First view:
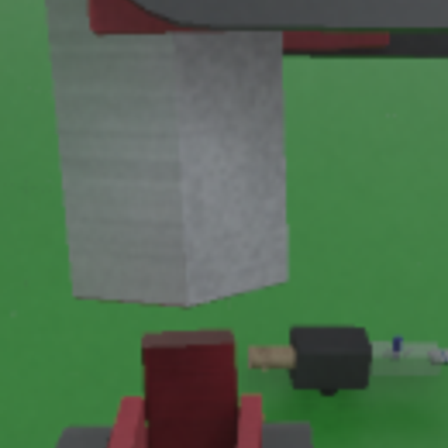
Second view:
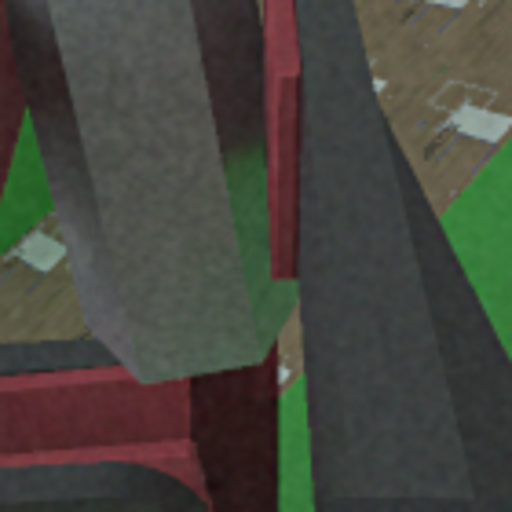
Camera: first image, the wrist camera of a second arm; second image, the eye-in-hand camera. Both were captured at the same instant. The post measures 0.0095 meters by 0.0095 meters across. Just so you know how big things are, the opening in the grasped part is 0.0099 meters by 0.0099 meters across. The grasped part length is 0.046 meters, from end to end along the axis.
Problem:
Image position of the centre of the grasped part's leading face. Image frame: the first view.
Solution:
(176, 275)

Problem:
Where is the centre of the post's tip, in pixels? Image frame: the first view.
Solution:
(187, 337)

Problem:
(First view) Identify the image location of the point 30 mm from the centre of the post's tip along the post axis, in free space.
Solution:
(172, 35)

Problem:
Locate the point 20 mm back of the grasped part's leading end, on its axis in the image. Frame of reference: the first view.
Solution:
(163, 66)

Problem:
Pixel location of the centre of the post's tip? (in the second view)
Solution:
(234, 365)

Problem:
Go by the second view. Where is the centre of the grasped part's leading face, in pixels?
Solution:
(197, 308)

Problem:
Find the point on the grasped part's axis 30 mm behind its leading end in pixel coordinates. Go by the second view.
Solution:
(142, 60)

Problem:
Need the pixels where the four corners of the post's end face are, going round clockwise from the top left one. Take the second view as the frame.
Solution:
(191, 335), (277, 334), (280, 397), (188, 398)

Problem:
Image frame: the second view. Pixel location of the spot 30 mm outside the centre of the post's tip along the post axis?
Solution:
(232, 124)

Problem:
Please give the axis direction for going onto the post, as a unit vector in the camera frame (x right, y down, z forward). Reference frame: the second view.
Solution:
[0.01, 0.91, 0.42]

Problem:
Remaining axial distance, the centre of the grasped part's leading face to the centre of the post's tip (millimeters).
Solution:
6.9 mm

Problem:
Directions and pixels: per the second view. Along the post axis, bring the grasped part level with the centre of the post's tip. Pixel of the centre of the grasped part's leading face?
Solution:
(198, 360)

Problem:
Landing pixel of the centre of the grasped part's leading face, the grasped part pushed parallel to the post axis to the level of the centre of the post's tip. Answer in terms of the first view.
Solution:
(180, 344)

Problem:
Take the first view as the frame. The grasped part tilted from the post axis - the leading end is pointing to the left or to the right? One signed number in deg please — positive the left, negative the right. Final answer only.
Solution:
0

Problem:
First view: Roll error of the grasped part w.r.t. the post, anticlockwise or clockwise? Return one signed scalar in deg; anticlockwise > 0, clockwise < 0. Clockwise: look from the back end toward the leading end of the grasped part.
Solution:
-26

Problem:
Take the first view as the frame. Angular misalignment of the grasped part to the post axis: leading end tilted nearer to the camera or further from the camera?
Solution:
Further

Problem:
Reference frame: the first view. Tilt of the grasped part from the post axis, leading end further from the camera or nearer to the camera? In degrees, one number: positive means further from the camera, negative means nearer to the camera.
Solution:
+9

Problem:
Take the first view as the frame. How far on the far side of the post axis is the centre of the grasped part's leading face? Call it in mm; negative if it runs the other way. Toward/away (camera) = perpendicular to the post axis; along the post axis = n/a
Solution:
-3.9

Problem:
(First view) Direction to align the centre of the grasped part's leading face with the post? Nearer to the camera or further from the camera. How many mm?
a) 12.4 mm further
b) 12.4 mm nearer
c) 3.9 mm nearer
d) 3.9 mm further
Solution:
d

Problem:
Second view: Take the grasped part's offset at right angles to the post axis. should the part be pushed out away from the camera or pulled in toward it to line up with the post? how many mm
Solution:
pulled in toward the camera, 0.9 mm

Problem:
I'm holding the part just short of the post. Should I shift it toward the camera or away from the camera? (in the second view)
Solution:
I should shift it toward the camera.

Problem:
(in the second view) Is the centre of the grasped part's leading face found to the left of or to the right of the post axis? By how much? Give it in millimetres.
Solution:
Left, 3.9 mm
